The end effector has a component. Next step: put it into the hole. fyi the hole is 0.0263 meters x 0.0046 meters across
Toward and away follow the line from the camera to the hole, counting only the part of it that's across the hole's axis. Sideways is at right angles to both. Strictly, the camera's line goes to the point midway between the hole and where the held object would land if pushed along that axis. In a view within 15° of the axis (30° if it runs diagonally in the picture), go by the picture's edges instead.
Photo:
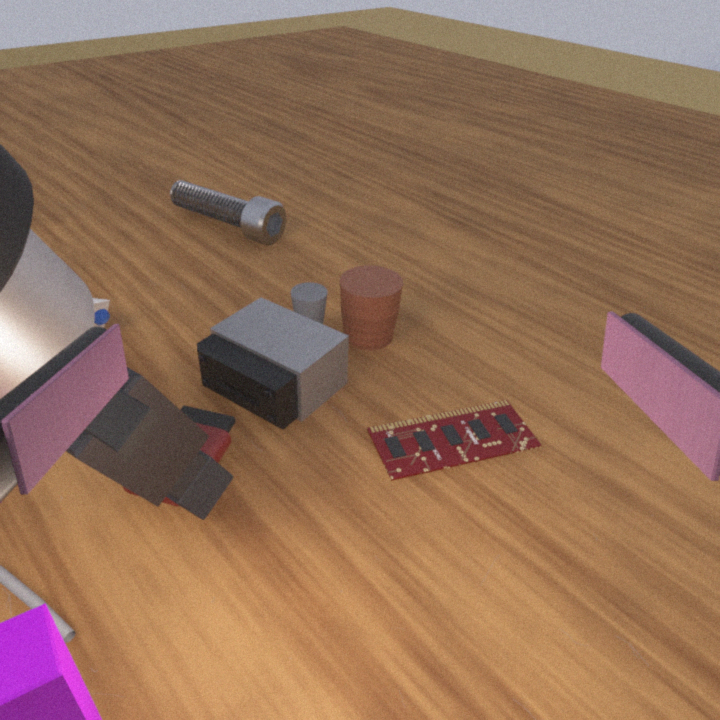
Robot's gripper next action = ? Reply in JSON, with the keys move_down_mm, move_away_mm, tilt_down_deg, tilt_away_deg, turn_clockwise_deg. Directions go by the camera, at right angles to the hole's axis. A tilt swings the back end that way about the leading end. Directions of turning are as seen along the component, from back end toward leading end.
{"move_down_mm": 0.0, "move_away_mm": 1.4, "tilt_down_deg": -14, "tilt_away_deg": 12, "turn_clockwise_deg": 1}
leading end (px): [209, 413]
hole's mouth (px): [238, 392]
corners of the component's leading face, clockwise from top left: [182, 404], [235, 416], [236, 423], [184, 411]
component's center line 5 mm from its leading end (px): [204, 421]
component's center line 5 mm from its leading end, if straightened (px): [201, 419]
